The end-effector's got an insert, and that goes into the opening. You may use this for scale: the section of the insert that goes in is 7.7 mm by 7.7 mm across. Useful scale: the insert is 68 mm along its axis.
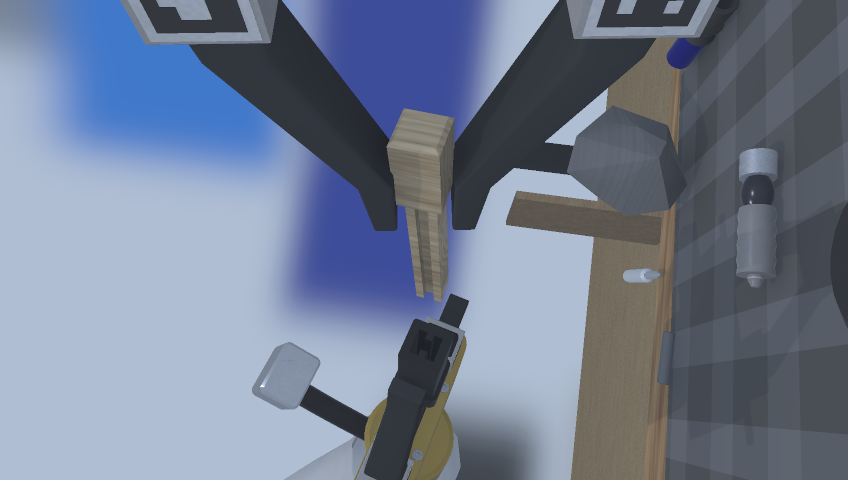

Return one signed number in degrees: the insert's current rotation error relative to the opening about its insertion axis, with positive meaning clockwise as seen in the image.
-5
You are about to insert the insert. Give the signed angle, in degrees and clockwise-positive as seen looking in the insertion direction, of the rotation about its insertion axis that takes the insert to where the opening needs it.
+5°
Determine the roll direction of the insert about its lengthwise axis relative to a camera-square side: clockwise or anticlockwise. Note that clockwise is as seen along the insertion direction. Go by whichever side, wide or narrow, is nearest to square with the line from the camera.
clockwise
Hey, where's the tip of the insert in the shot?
(432,288)
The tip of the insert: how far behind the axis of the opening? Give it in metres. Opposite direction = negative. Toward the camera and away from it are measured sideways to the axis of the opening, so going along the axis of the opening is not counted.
0.010
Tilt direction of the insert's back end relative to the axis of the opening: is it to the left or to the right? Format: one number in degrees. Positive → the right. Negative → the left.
-6
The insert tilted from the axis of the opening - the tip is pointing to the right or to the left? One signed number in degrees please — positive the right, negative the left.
6
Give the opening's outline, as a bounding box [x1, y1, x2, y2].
[410, 330, 442, 360]
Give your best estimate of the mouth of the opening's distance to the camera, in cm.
18.3 cm
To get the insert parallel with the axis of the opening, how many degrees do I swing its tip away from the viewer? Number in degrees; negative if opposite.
1
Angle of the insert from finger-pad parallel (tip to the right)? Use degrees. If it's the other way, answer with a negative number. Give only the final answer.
2
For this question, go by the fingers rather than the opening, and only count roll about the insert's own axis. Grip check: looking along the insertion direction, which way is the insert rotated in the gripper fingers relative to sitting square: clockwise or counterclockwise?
Clockwise
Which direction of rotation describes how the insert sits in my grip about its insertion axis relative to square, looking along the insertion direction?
Clockwise
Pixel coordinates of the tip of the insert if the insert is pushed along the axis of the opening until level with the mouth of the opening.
(428,314)
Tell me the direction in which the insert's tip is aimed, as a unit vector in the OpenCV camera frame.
[0.05, 0.53, 0.85]
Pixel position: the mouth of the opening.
(426,345)
